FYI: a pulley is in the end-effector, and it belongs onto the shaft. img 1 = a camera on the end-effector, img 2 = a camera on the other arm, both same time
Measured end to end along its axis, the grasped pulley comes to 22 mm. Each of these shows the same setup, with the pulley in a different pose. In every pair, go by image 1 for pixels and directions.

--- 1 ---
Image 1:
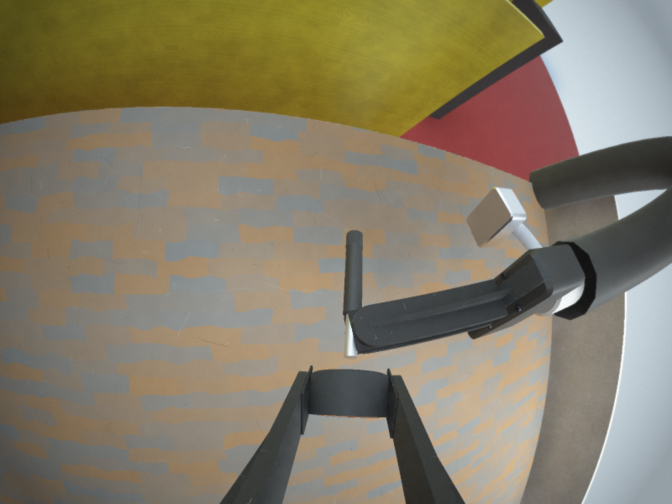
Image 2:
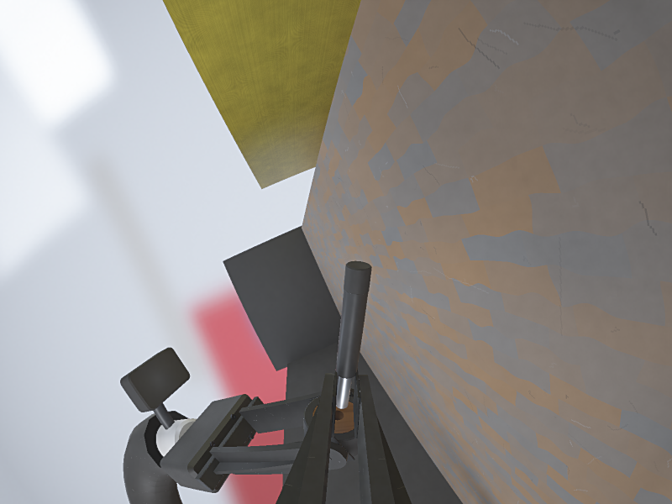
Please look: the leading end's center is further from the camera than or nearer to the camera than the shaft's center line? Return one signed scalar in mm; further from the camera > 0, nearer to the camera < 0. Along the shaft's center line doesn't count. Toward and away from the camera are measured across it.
-1.8

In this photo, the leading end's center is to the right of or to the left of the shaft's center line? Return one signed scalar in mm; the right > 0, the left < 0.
0.0

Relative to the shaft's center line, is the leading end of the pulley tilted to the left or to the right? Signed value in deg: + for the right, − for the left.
0.1

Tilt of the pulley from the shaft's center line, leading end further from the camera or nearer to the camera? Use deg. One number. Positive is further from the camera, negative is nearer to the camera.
-2.0

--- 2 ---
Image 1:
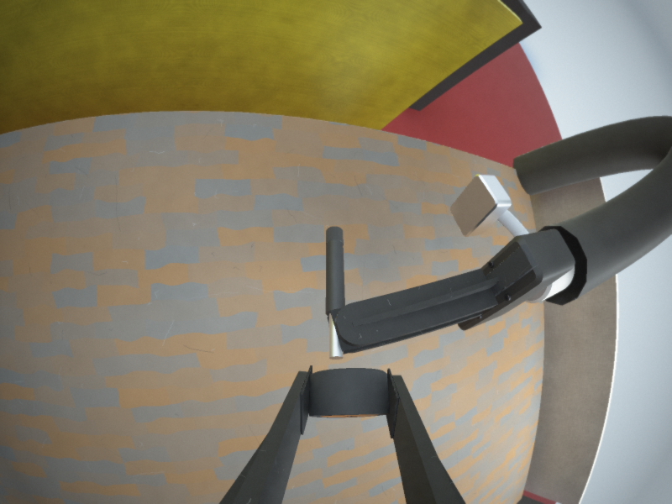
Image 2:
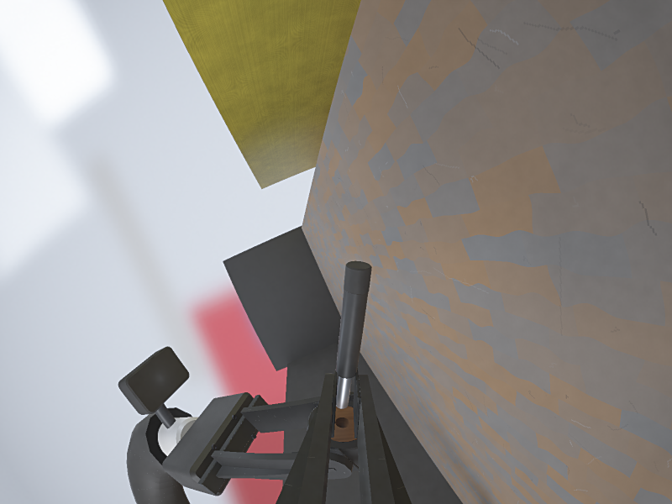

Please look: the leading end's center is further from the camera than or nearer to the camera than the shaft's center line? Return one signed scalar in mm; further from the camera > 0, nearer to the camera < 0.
2.7

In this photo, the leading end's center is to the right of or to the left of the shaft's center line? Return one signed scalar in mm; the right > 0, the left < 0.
6.1

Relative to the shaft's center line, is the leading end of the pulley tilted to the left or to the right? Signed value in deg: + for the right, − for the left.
0.0

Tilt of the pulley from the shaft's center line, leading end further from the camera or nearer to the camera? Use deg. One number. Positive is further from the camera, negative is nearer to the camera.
0.0

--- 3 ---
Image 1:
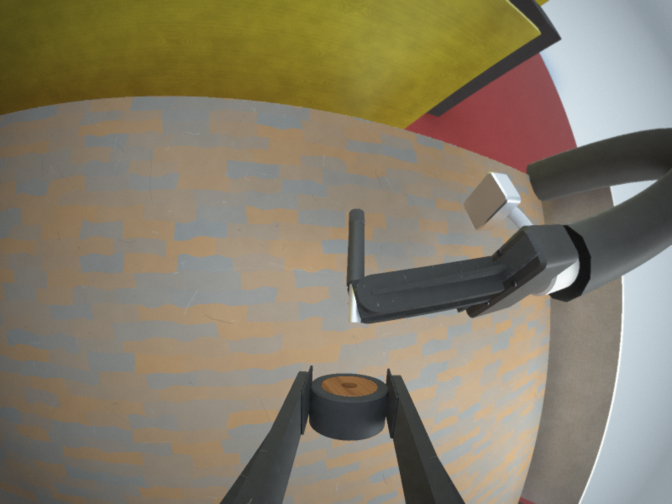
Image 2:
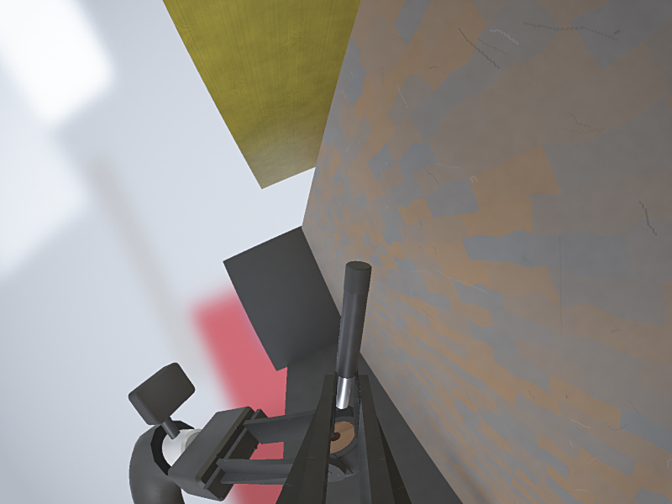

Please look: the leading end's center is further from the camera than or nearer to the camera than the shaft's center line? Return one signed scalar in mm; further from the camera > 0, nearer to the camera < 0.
-1.6

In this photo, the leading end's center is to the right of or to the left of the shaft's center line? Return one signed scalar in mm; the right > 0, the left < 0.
-1.2

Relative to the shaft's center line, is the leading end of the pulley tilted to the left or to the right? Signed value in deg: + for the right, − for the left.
1.1

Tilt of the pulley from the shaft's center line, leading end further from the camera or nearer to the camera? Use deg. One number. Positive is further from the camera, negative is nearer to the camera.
-30.6
